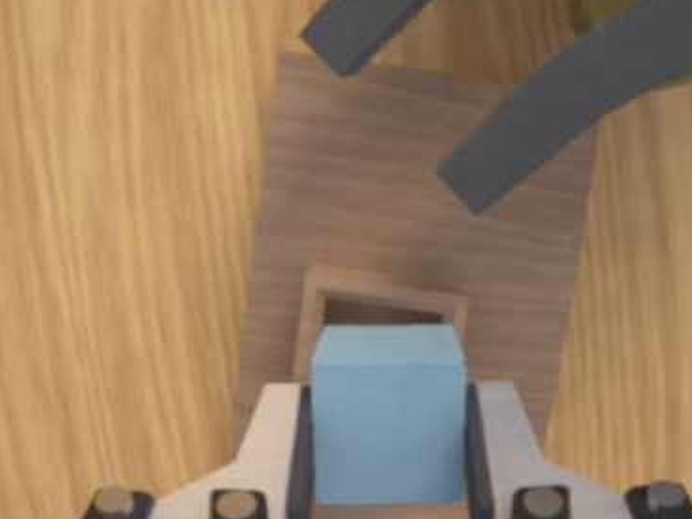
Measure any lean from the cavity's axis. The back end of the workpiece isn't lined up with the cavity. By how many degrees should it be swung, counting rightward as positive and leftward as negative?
+2°

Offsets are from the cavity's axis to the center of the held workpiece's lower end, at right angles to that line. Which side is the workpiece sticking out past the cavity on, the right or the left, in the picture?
right

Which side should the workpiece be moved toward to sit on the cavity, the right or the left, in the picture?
left

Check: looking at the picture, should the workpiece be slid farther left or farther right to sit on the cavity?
Farther left

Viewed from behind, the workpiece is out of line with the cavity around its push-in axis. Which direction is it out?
Counterclockwise
